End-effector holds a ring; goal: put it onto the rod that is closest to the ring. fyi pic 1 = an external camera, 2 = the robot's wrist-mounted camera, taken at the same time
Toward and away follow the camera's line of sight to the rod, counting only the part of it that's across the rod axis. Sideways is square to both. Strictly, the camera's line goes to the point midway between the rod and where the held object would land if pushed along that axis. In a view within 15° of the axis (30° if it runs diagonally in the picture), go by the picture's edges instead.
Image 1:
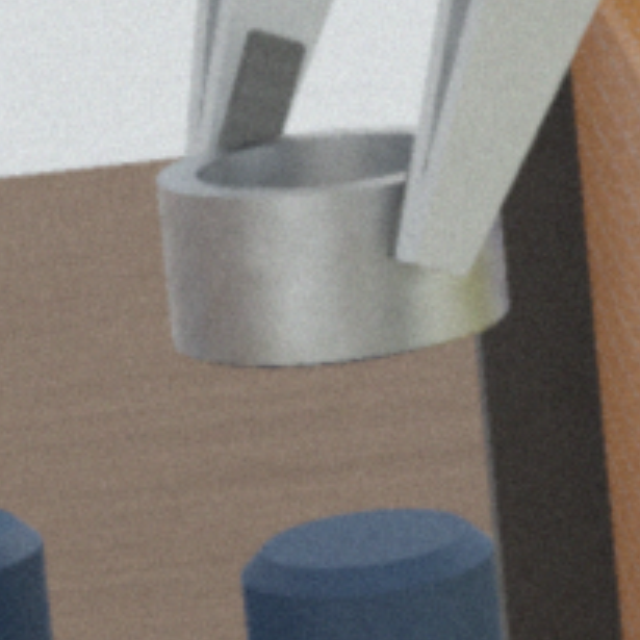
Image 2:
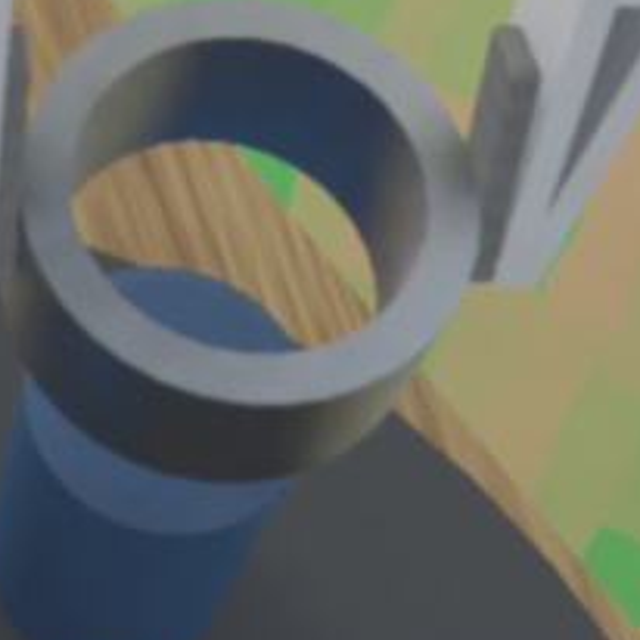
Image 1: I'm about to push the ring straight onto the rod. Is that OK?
Yes. It's lined up and straight, so slide it straight on.
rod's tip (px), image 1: (365, 537)
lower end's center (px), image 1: (342, 325)
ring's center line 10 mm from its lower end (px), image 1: (331, 211)
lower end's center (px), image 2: (210, 285)
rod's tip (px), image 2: (172, 386)
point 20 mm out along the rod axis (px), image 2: (216, 275)
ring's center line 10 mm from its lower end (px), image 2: (236, 221)
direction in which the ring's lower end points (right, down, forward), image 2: [0.00, 0.46, 0.89]
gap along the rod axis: 18.6 mm
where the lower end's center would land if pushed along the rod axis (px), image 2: (170, 388)
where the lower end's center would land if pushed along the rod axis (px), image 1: (363, 537)

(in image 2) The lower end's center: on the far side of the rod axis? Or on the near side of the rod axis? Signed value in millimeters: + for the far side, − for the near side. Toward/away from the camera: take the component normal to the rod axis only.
-0.2

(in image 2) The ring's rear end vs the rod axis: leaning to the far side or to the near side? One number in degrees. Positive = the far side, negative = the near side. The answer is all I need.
0.0

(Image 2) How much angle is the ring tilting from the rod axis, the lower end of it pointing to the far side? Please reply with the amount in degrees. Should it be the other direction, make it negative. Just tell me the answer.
0.0
